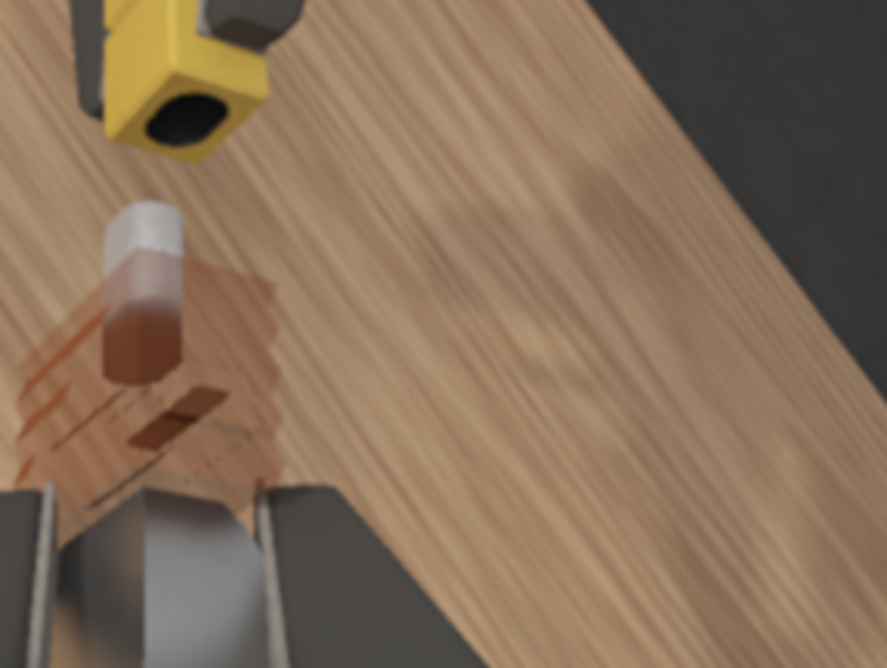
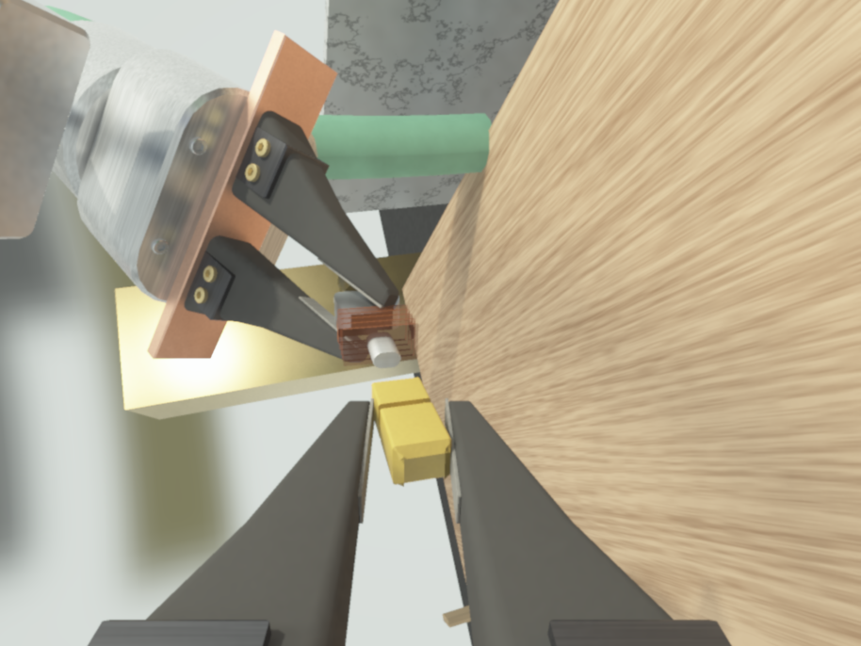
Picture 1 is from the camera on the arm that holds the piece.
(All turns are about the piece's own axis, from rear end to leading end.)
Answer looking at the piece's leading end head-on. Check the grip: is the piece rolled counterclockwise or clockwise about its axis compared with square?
Counterclockwise
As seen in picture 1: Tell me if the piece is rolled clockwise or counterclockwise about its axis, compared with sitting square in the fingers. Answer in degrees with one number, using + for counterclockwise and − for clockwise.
-28
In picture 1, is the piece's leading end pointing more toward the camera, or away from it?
Away
